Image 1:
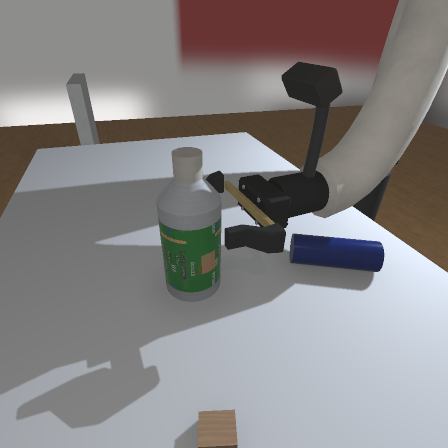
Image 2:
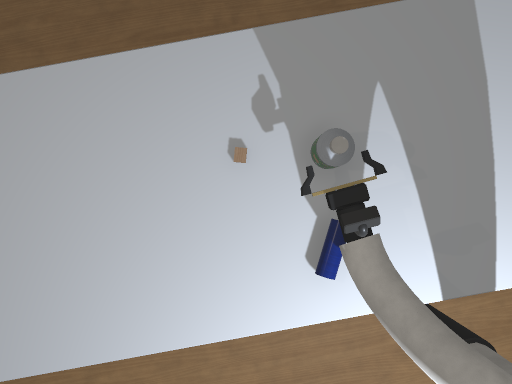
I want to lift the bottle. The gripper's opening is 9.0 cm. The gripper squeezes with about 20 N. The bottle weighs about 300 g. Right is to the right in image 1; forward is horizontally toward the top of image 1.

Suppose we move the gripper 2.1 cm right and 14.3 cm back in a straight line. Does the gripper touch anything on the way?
Yes.
